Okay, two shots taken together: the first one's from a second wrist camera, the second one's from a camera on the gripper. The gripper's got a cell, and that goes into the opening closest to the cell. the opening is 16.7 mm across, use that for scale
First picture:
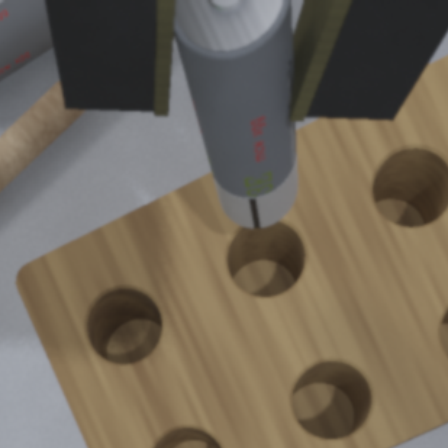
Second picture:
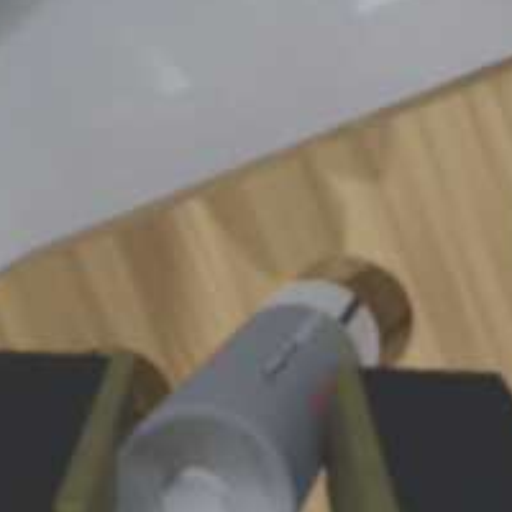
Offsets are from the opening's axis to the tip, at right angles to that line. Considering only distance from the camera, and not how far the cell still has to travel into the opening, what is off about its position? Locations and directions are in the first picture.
It is too far from the camera
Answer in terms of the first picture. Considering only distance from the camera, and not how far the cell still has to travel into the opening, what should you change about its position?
Move it closer to the camera
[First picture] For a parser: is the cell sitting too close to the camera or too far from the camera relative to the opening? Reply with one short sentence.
It is too far from the camera.
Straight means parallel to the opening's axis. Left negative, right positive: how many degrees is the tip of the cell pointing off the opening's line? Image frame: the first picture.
5°
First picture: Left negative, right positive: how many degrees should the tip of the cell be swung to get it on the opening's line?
-5°
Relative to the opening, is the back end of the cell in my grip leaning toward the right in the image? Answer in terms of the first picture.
No
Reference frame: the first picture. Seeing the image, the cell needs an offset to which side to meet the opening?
The right
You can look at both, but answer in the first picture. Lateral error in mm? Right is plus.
-2.6 mm
